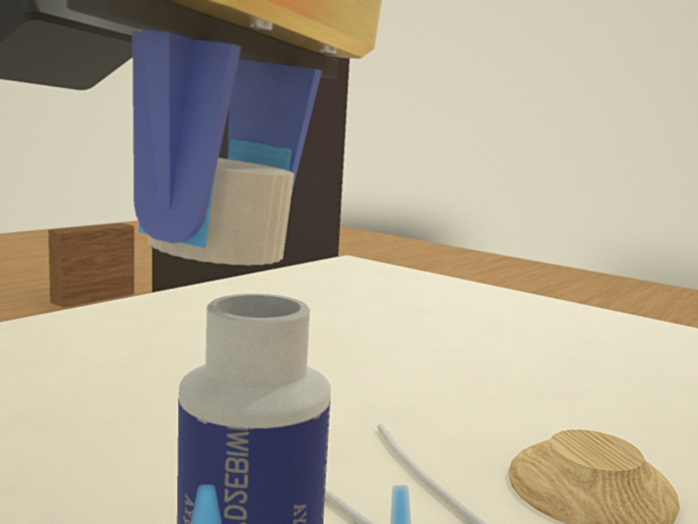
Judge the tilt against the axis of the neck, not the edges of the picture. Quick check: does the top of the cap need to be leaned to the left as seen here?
Yes.
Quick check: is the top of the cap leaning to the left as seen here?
No.
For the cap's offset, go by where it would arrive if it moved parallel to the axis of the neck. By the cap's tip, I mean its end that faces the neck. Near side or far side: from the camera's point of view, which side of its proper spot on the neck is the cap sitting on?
Near side
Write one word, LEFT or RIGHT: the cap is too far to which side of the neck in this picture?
LEFT
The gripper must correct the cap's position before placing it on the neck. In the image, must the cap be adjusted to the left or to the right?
To the right
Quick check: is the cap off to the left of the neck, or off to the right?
It's off to the left.
